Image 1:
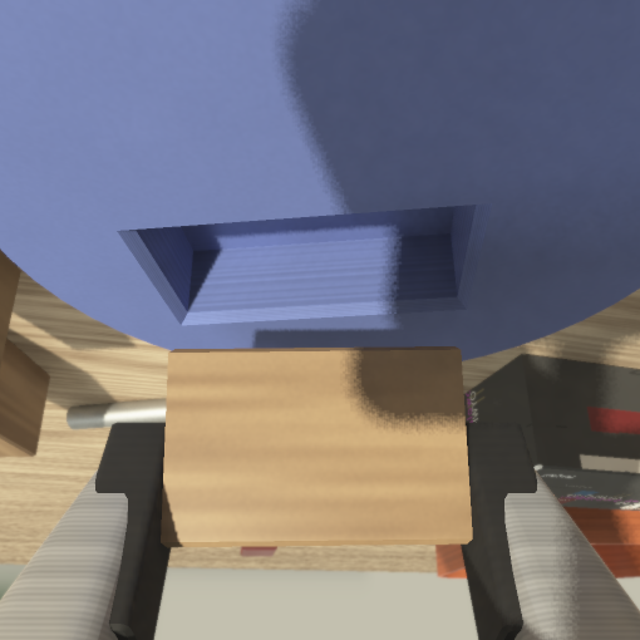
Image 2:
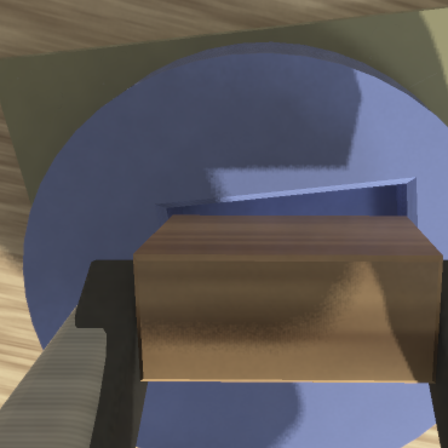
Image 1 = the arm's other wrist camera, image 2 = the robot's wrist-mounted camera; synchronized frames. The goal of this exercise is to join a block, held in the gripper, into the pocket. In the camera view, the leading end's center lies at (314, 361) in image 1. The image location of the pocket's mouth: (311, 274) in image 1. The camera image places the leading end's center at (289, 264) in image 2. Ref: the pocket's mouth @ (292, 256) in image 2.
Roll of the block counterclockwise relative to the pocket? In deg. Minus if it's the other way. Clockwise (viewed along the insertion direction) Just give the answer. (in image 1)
-6

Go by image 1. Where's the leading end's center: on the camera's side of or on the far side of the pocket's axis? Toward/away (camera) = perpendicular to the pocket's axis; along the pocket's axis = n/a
Far side

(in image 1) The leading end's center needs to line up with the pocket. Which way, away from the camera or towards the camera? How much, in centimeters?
Towards, 0.42 cm

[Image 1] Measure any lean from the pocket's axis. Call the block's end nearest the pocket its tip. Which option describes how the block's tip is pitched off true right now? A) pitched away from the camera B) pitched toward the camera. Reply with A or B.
B

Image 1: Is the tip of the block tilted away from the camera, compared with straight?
No

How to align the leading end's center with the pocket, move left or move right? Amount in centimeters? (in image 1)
Left, 0.05 cm
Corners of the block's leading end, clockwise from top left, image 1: (174, 349), (454, 346), (432, 372), (197, 375)
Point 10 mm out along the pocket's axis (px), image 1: (311, 337)
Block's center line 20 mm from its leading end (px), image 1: (316, 506)
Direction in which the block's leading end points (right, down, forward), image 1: [-0.01, -0.98, 0.21]
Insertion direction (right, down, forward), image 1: [0.00, -0.92, 0.38]
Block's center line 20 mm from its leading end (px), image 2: (287, 308)
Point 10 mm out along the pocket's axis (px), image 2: (292, 282)
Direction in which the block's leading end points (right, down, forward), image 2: [0.01, -0.21, 0.98]
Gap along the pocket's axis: 1.17 cm
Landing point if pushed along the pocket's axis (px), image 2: (289, 235)
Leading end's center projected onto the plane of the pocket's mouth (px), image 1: (314, 290)

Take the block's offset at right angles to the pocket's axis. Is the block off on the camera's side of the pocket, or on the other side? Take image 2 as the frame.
the camera's side

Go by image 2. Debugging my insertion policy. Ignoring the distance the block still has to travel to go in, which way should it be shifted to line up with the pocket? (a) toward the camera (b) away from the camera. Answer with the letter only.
b
